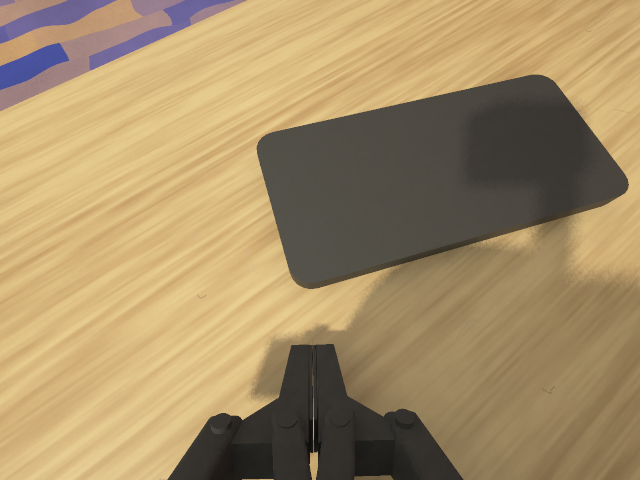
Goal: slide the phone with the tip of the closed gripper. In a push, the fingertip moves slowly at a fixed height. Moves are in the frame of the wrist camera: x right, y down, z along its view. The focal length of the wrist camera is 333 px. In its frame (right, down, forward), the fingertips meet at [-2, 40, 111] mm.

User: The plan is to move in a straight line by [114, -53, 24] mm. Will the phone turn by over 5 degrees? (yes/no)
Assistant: no

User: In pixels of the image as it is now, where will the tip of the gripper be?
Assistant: [594, 207]

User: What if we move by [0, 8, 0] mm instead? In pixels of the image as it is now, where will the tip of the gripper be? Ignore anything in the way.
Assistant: [312, 382]
